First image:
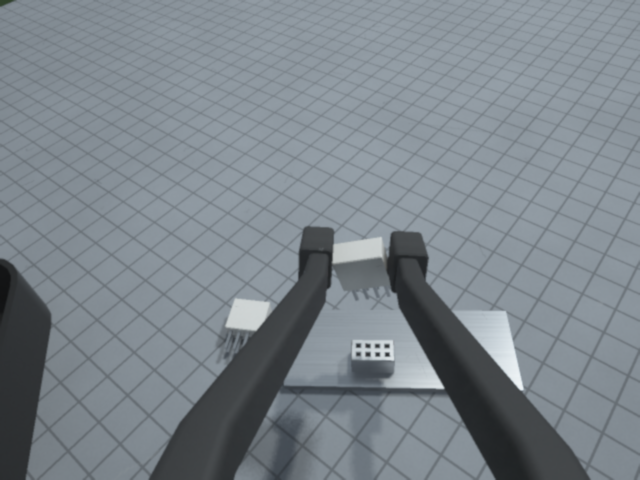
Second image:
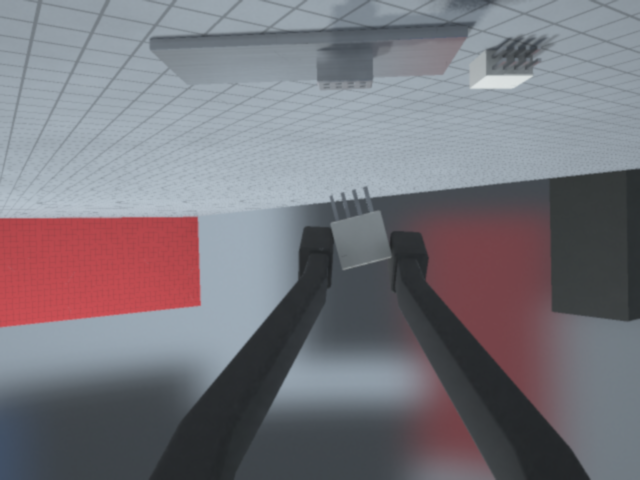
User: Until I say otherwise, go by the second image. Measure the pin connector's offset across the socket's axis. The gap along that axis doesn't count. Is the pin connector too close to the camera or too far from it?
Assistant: Too far
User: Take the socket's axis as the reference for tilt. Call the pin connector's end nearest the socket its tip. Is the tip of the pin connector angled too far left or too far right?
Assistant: Too far left
